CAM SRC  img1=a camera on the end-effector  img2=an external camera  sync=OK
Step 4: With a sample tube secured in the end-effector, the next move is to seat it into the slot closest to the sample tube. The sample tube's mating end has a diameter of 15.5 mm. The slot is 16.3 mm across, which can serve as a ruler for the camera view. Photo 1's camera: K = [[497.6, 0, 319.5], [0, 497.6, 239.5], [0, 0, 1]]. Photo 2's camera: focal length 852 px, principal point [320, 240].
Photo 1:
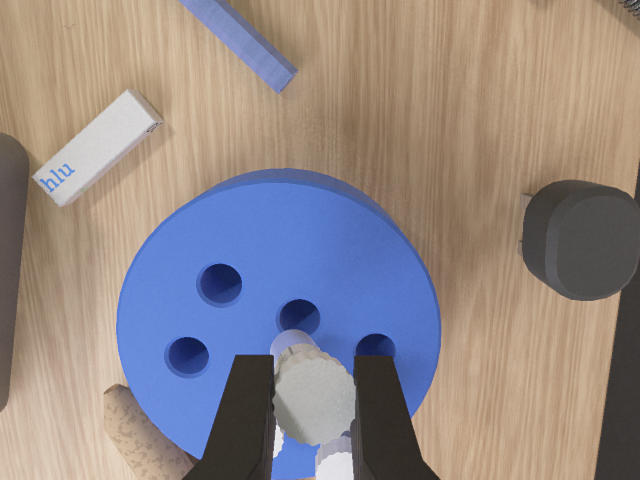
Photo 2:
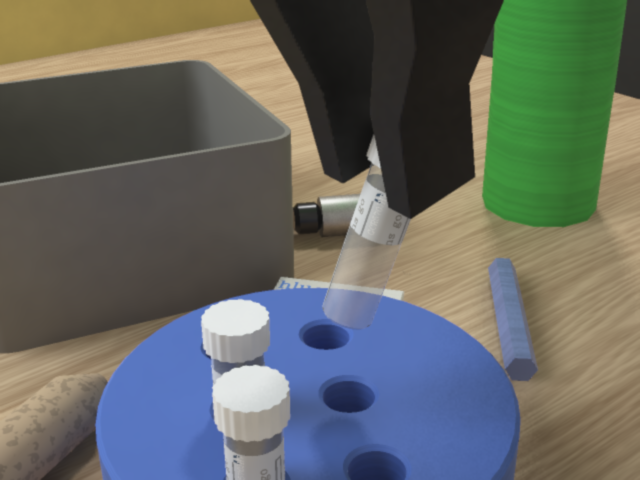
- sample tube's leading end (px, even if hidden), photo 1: [292, 351]
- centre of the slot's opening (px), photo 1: [299, 319]
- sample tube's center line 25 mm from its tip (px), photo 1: [300, 368]
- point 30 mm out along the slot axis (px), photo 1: [296, 355]
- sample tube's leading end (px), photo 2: [346, 316]
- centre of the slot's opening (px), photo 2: [348, 393]
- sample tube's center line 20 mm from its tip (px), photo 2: [367, 258]
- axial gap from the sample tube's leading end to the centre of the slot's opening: 27.6 mm
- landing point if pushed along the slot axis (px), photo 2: [345, 391]
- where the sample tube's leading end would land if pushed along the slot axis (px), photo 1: [296, 320]
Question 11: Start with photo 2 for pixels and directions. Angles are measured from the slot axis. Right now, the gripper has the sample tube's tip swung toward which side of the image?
Left
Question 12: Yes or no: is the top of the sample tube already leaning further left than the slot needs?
no
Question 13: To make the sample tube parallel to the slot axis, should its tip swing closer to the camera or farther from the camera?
farther
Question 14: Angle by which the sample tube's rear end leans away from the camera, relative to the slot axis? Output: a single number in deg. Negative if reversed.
3.7
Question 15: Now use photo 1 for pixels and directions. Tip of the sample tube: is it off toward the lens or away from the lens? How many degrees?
Away from the lens, 16.2°
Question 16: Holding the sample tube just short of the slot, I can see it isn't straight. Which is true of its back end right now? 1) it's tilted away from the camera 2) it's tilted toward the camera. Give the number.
2
